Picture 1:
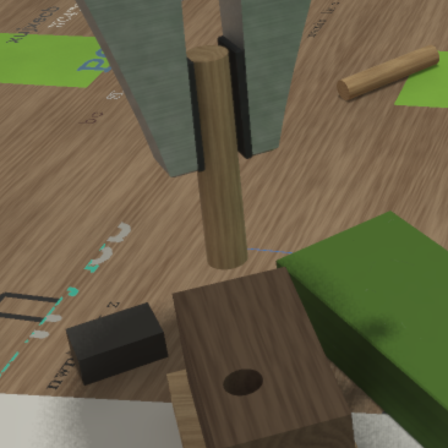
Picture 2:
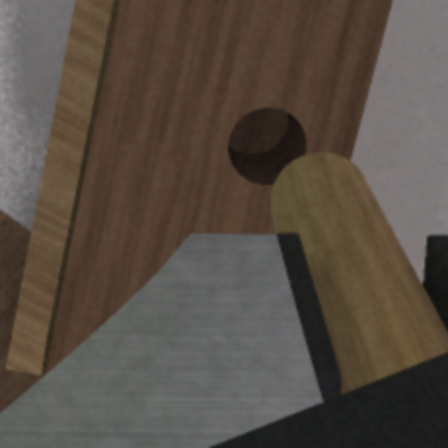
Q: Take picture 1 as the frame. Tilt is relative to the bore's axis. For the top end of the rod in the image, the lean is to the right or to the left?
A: right
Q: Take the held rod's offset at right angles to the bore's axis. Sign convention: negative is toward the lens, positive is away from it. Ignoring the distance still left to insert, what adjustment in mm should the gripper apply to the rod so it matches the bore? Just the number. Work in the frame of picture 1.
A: 3.9
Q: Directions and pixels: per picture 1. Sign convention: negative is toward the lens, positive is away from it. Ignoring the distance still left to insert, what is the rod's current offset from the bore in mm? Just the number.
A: -3.9
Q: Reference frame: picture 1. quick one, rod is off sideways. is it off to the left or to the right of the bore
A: to the right
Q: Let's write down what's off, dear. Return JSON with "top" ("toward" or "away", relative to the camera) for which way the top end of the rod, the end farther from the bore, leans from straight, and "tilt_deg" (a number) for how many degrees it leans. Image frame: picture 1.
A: {"top": "away", "tilt_deg": 2}
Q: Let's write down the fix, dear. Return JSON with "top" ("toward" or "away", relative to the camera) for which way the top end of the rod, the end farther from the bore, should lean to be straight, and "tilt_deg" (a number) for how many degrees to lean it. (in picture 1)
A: {"top": "toward", "tilt_deg": 2}
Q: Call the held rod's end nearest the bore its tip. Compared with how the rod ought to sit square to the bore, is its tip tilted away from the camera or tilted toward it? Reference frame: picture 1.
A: Toward it
